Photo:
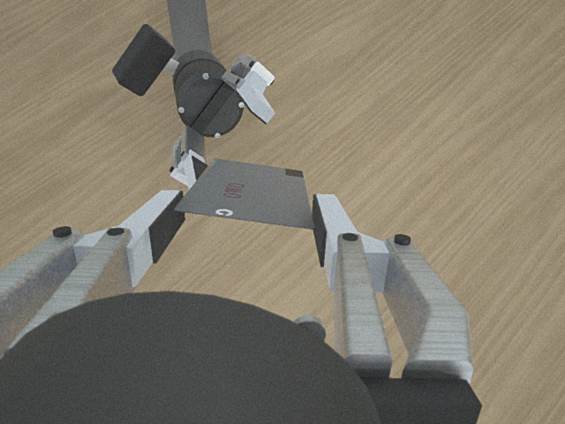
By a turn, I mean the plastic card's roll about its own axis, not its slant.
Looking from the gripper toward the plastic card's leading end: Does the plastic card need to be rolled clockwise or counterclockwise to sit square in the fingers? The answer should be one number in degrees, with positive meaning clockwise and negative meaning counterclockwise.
-7
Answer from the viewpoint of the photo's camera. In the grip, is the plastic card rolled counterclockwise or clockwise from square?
clockwise
